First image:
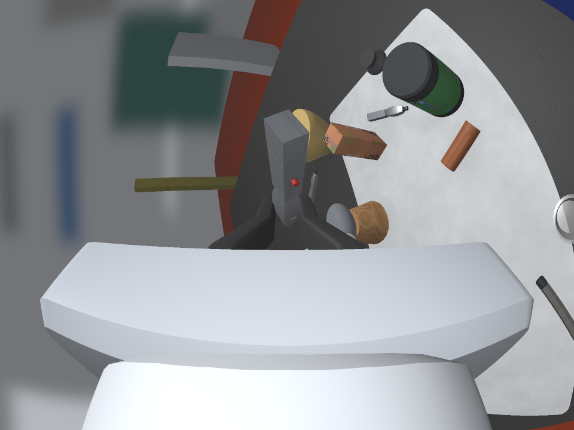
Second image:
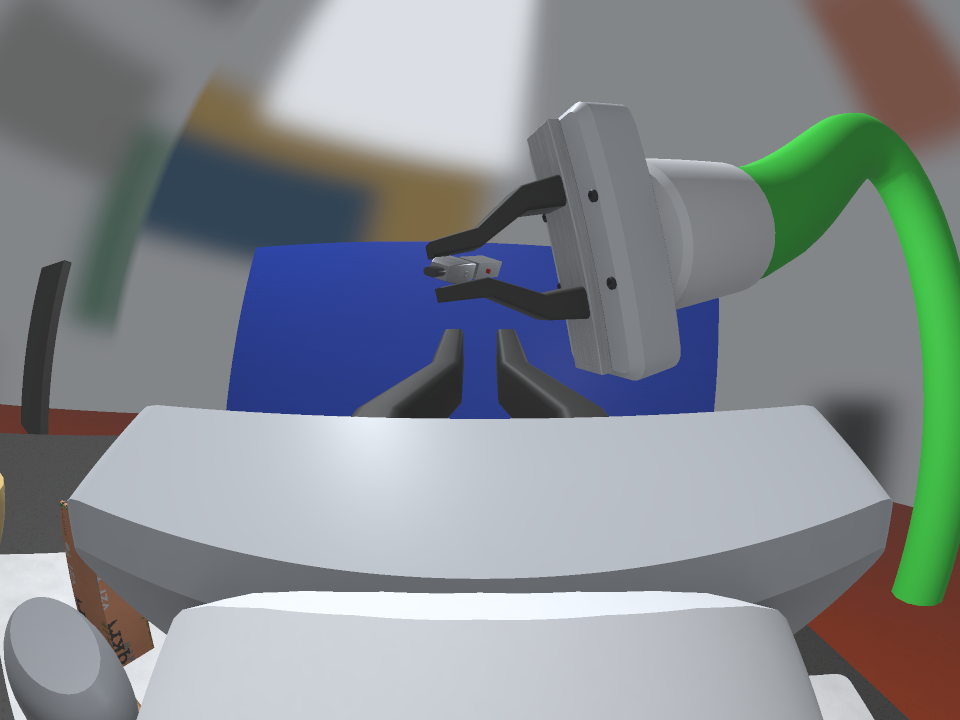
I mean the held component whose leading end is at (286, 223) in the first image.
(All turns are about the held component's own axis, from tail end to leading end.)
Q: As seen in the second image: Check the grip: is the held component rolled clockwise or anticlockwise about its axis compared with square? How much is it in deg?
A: clockwise, 30°

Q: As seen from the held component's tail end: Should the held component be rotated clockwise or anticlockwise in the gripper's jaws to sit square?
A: clockwise

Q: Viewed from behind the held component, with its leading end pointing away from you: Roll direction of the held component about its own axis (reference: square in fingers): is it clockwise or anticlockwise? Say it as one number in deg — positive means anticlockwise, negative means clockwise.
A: +30

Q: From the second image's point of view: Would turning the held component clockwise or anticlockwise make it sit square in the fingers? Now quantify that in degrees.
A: anticlockwise, 30°
